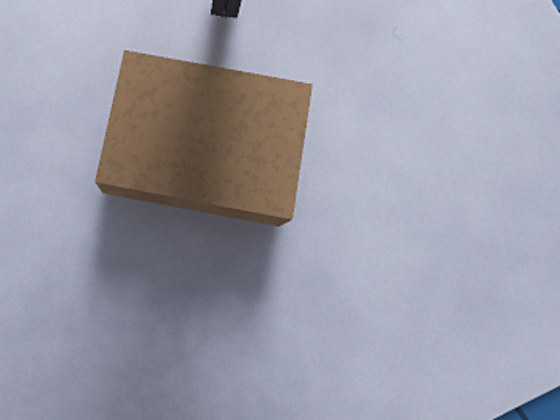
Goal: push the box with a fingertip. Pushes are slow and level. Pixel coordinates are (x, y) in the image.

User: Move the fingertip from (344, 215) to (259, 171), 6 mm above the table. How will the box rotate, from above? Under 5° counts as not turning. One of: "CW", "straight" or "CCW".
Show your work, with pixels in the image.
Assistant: In the image, it goes mostly left.
The center of mass is at (203, 140).
The push's line passes through the center of mass.
Pushing left, through the center of mass, slides it with almost no turn.
Answer: straight
